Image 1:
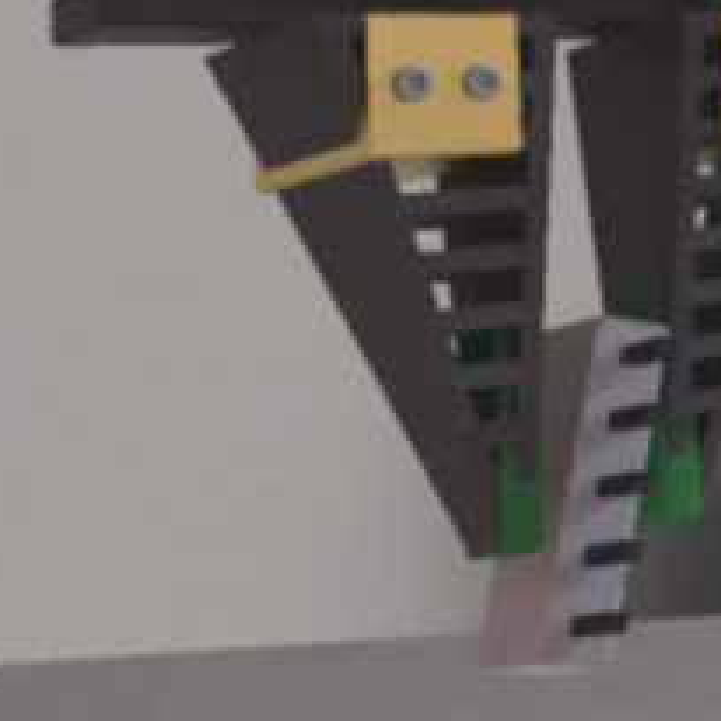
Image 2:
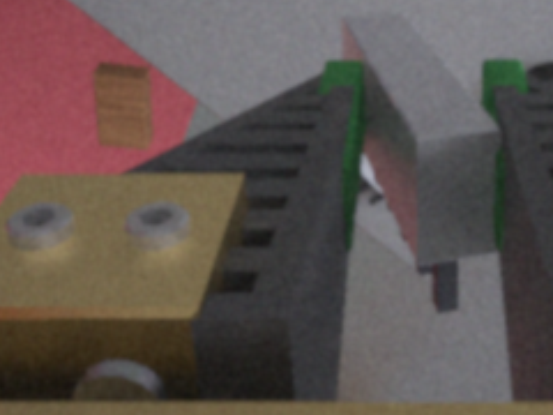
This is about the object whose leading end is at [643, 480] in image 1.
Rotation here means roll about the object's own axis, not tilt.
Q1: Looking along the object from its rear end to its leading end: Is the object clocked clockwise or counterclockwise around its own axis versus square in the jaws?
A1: counterclockwise

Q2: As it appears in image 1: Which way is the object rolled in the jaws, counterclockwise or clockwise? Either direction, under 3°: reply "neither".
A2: clockwise

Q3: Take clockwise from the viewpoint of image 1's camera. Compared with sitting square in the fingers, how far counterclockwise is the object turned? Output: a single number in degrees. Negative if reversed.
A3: -15

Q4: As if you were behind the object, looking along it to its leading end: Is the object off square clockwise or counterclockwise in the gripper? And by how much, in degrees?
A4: 15° counterclockwise

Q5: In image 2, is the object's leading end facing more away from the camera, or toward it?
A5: away
